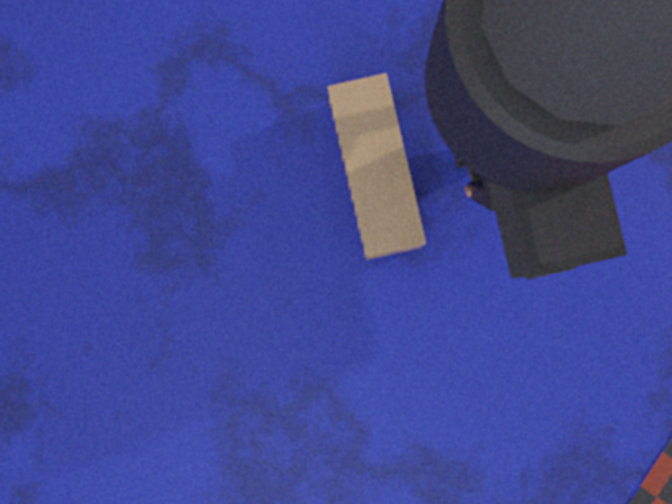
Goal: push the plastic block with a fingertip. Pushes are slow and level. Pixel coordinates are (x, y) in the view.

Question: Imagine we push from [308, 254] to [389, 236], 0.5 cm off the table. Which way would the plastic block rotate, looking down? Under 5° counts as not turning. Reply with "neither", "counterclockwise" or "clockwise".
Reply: counterclockwise
